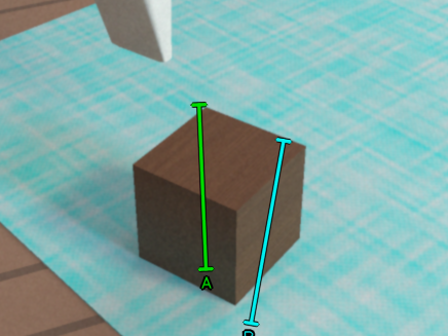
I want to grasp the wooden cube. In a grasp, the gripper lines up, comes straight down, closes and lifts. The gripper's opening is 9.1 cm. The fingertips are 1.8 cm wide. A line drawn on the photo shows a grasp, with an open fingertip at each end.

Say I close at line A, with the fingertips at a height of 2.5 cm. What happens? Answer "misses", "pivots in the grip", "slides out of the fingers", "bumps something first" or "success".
success
